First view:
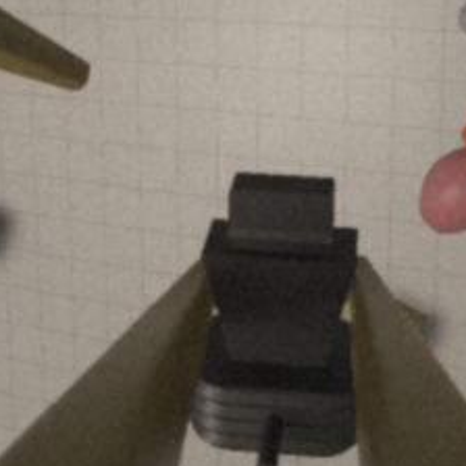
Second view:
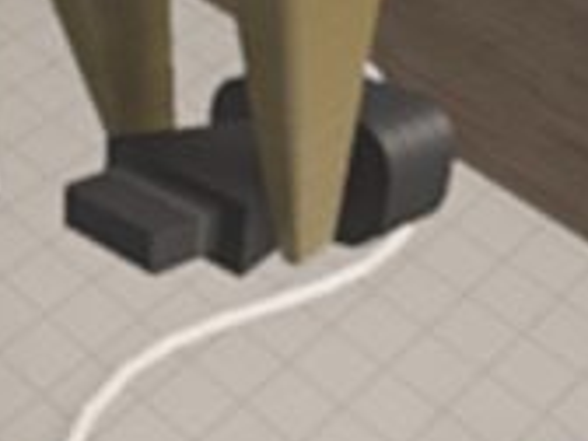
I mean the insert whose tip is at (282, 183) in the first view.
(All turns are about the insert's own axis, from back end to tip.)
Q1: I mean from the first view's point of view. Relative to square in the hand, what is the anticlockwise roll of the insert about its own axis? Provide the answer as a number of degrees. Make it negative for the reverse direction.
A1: -3.7

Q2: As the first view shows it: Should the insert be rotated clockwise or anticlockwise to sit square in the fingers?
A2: anticlockwise

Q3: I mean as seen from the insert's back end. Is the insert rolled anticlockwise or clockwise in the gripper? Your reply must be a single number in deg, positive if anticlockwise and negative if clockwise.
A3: 3.7

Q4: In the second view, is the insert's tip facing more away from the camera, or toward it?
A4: toward

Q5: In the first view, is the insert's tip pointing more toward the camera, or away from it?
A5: toward
